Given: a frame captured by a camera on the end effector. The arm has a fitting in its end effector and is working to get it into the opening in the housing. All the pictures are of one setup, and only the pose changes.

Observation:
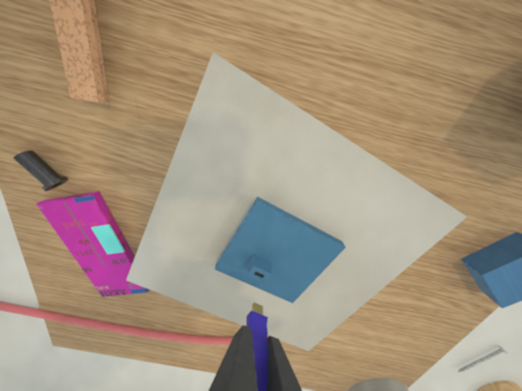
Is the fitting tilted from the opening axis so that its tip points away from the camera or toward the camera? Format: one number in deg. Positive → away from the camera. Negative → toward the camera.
0.0
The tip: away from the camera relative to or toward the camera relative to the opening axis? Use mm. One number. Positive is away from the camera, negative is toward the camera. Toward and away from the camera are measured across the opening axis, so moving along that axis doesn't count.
0.0
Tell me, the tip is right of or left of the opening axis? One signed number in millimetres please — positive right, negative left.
0.0
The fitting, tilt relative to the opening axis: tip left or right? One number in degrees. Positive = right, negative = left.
0.0
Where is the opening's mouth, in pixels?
[259, 274]

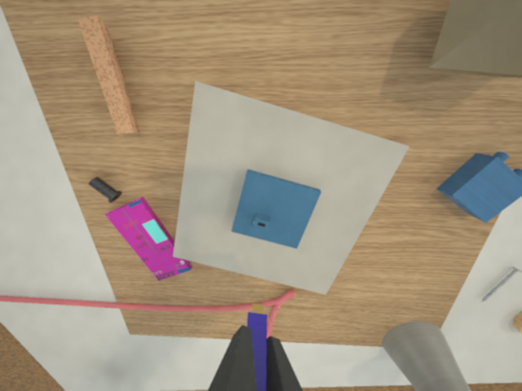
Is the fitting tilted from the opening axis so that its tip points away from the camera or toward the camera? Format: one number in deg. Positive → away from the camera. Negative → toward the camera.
-1.8
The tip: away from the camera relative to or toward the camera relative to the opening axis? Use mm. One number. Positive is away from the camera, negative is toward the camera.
5.8
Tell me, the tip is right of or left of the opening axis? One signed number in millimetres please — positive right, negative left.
1.4
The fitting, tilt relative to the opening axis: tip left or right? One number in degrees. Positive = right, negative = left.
-1.0
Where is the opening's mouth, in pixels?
[261, 224]

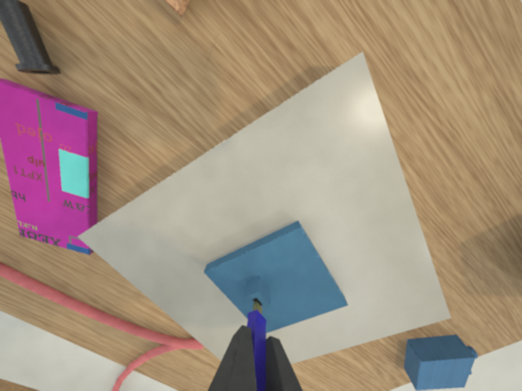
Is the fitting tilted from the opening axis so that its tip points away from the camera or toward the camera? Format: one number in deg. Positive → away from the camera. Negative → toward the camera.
0.0
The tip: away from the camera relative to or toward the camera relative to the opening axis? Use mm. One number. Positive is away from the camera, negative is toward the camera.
0.1
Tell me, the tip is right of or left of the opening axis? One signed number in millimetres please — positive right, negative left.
0.2
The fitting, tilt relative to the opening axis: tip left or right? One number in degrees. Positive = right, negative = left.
0.0
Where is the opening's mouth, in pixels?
[257, 302]

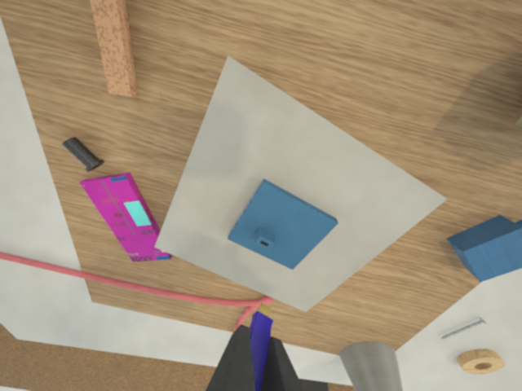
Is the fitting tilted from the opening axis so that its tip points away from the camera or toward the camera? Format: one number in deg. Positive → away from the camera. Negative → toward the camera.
1.6
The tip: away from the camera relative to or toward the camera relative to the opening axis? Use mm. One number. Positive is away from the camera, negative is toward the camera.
-2.3
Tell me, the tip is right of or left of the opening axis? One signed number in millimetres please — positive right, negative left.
3.1
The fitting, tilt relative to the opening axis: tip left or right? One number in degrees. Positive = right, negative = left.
9.1
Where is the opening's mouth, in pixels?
[264, 243]

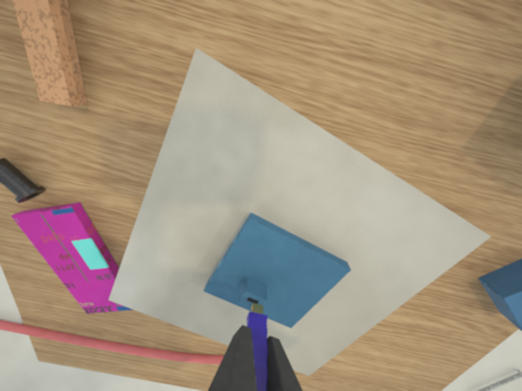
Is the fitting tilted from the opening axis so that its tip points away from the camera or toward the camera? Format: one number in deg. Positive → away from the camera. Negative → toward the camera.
-0.3
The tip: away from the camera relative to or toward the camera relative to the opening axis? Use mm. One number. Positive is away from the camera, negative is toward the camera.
-1.9
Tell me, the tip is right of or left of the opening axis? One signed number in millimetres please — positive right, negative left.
2.6
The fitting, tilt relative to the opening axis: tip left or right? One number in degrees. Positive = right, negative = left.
-0.6
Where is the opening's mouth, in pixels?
[252, 300]

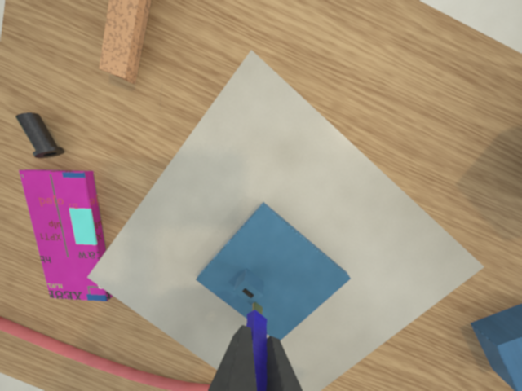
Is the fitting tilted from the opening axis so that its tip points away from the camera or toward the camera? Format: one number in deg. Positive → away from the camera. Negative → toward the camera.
-11.4
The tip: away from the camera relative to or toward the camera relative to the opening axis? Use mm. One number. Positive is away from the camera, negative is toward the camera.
5.1
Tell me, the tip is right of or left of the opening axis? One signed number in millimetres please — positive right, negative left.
5.1
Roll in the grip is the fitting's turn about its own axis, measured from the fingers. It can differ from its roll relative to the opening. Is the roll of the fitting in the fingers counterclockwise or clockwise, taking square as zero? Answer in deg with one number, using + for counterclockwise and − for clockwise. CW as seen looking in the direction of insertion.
-18.8
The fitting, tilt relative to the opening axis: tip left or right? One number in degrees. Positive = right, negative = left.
-2.9
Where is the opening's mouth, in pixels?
[248, 293]

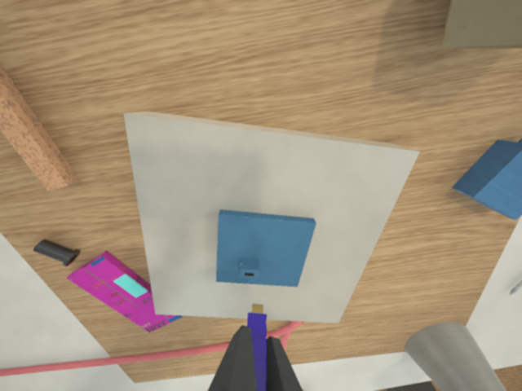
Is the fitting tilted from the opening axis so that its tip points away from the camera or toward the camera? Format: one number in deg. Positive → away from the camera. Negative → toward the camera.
1.3
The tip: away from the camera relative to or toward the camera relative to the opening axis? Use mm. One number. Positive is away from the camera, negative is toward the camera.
-8.9
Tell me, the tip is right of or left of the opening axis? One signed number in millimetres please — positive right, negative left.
4.5
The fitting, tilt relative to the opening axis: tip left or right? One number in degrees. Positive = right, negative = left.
3.7
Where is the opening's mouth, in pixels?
[249, 274]

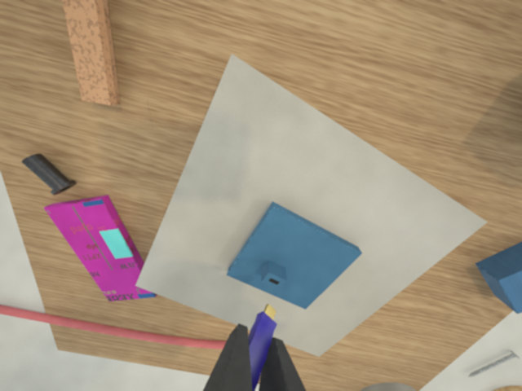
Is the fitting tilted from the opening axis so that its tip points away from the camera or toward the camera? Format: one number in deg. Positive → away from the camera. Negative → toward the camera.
-2.1
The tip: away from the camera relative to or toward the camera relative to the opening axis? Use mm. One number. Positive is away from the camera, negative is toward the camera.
-1.1
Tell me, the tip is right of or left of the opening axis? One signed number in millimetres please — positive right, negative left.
-1.7
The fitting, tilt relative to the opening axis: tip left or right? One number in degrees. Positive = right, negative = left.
20.6
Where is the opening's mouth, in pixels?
[274, 281]
